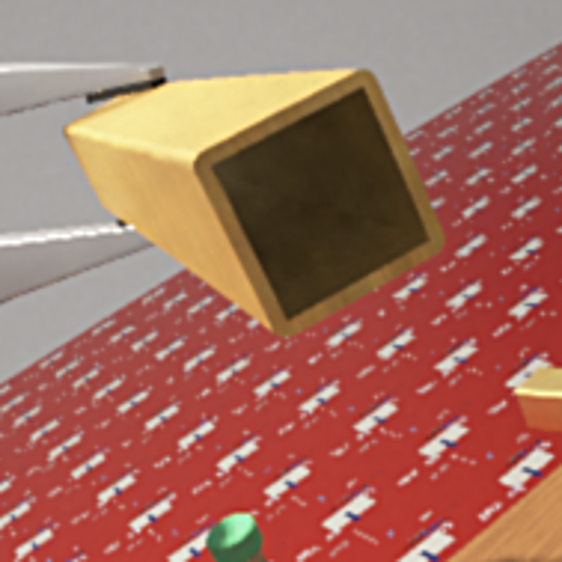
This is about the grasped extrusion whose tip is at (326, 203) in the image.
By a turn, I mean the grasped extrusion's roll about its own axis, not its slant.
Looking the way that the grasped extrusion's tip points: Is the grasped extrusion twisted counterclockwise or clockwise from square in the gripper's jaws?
clockwise

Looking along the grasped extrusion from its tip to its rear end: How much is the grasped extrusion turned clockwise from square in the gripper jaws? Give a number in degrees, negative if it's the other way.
-14

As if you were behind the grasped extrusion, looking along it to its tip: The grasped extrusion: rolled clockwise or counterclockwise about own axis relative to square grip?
clockwise

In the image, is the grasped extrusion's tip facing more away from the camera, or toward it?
toward

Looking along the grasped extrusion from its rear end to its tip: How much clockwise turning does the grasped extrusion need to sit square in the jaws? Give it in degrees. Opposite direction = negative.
-14
